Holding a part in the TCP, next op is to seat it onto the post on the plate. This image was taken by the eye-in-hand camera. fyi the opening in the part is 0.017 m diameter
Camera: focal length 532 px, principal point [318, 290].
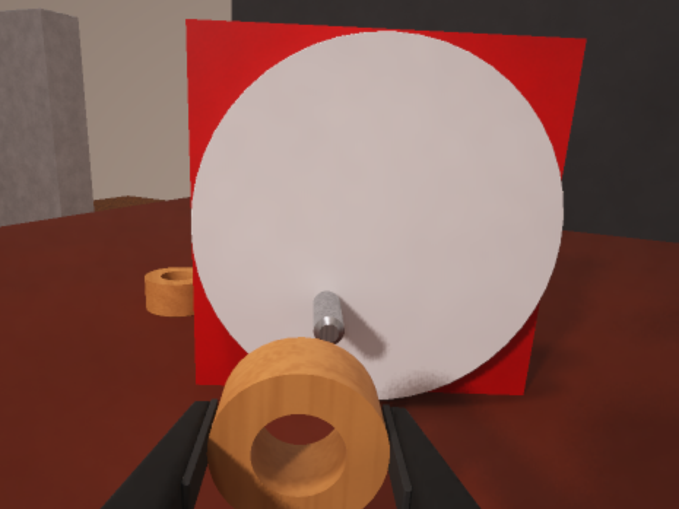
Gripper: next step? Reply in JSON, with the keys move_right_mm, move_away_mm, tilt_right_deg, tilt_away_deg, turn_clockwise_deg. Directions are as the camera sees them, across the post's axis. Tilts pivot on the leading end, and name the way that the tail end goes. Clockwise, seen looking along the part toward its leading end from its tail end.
{"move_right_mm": 7.2, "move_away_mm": -0.8, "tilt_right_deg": 0, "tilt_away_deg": 0, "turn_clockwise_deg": 0}
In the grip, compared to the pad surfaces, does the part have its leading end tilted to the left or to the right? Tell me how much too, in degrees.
0 degrees
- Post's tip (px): [329, 333]
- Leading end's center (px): [300, 409]
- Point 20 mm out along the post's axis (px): [331, 365]
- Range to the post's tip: 14.6 cm
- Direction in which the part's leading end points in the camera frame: [-0.02, -0.30, 0.95]
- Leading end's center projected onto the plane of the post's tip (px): [302, 336]
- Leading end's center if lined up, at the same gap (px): [335, 404]
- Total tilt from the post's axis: 0 degrees
